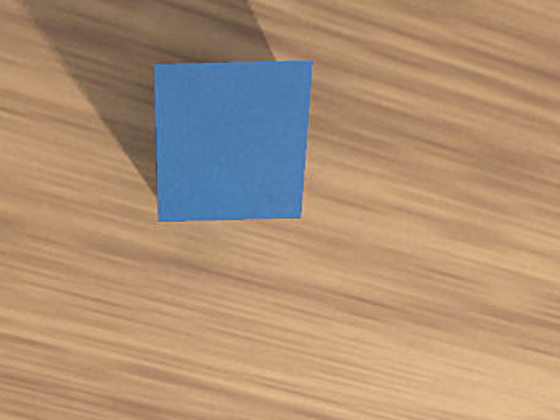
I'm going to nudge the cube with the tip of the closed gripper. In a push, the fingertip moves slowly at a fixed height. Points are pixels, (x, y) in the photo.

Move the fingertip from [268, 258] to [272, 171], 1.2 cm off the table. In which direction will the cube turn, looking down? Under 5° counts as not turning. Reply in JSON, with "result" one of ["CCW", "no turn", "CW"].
{"result": "CCW"}
